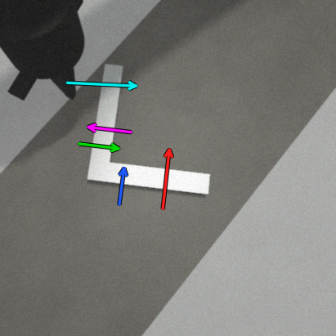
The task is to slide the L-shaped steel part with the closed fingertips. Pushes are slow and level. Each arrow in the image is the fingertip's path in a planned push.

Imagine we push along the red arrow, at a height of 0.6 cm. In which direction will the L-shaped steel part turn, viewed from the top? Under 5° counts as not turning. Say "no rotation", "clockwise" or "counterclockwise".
counterclockwise
